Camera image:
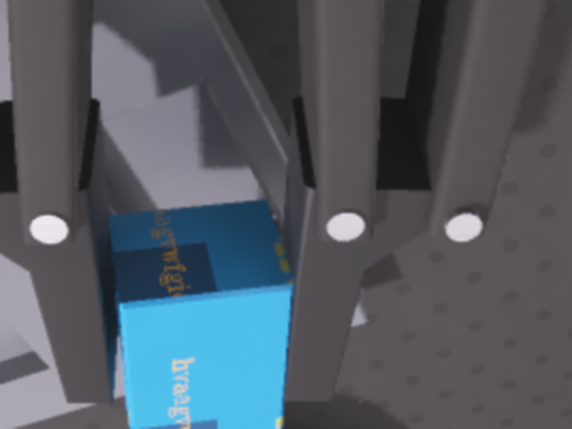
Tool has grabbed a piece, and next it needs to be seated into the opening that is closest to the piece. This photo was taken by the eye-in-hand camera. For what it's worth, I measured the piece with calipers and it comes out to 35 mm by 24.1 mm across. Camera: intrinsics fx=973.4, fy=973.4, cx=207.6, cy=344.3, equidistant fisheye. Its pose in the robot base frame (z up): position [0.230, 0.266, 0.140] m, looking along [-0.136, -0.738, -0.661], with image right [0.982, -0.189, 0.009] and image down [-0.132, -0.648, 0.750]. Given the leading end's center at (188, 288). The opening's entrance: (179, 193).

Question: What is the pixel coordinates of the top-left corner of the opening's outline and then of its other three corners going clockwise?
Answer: (63, 143), (202, 87), (286, 240), (160, 282)
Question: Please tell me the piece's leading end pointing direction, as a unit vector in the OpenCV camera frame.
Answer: [-0.16, -0.72, 0.68]
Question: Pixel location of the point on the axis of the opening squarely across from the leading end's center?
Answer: (178, 271)
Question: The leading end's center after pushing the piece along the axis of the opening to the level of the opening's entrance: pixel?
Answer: (189, 210)
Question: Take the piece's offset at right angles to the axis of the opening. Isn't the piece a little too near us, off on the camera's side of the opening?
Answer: No
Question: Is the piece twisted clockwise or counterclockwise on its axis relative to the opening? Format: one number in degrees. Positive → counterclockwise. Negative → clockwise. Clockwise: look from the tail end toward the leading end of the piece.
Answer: -25
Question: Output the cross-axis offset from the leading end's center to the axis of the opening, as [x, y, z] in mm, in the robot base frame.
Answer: [-0.8, 4.3, 0.0]
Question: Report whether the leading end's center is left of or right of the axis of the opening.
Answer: right
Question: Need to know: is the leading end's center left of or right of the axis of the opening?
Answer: right
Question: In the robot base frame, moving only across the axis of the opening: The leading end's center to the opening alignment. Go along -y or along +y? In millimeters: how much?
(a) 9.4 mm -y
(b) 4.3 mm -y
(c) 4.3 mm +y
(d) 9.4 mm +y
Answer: c
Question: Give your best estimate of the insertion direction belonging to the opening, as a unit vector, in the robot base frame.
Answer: [0.00, 0.00, -1.00]
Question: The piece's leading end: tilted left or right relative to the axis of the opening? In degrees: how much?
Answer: left, 9 degrees
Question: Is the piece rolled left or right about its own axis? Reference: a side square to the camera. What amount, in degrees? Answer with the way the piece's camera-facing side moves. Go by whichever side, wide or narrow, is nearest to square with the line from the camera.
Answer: right, 8 degrees
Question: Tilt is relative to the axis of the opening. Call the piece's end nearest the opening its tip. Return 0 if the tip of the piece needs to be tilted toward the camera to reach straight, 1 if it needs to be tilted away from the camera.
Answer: 0
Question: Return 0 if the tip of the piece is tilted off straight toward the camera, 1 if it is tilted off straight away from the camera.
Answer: 1
